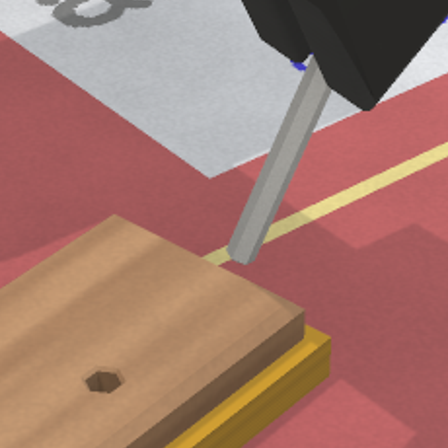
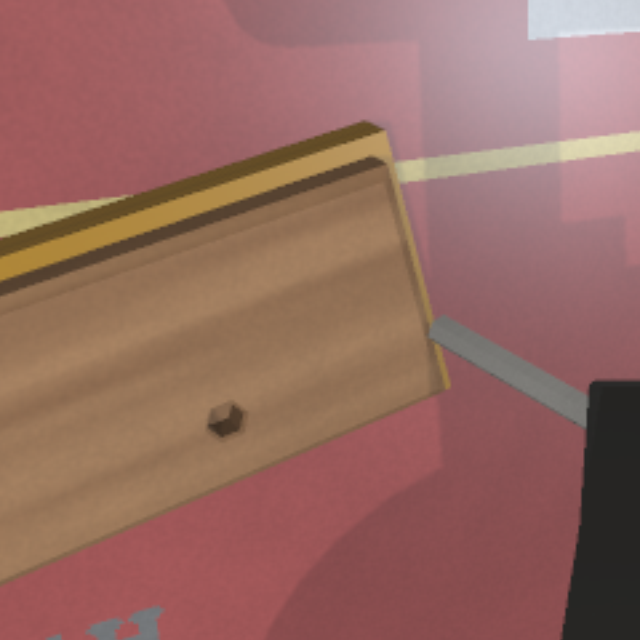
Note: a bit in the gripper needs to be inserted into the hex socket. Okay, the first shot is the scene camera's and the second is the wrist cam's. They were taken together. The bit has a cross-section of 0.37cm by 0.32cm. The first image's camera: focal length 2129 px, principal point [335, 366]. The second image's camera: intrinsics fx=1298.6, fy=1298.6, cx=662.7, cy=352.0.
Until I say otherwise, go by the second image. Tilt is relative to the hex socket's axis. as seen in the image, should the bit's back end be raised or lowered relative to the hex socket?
it should be raised.
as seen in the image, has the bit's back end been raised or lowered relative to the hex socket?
it's been lowered.
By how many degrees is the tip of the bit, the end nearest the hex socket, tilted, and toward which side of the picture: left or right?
17° to the left
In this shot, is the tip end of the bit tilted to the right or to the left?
It's tilted to the left.
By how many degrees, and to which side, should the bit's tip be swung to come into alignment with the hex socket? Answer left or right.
17 degrees, right
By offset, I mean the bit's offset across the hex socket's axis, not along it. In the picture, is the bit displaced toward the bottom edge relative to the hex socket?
No
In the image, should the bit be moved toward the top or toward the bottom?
Bottom
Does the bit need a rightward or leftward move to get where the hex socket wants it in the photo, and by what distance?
Leftward, 26.0 mm
